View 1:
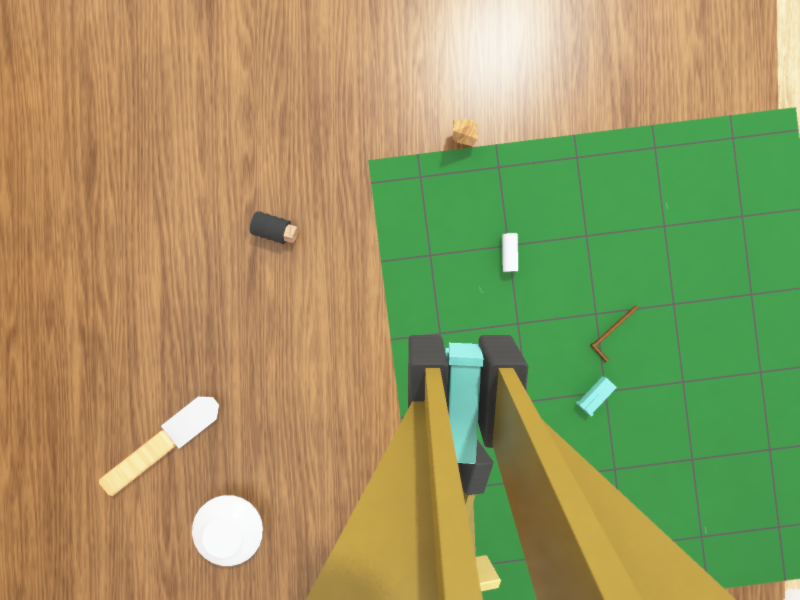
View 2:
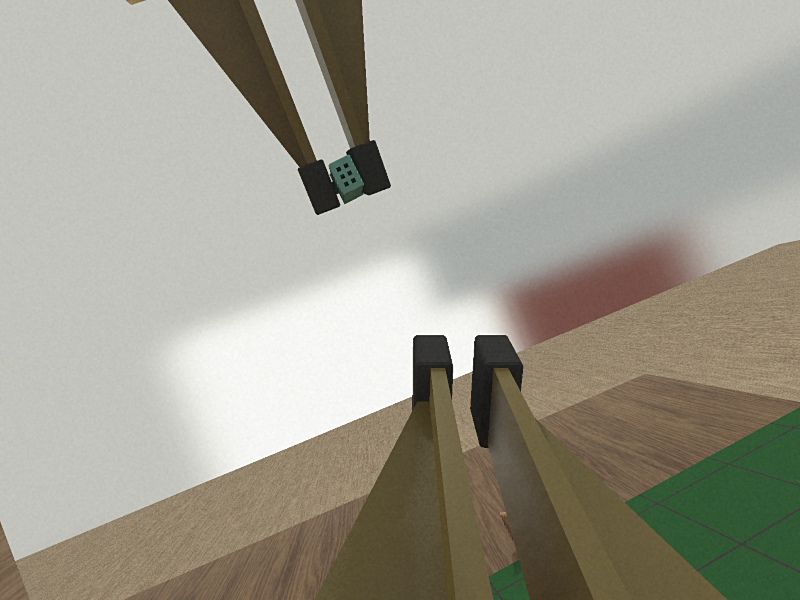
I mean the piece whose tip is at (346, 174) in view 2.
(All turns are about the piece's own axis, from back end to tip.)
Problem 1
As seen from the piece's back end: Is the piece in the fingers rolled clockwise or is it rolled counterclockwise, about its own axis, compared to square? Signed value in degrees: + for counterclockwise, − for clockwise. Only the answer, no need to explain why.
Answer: -6
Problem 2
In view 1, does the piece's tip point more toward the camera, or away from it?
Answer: Away
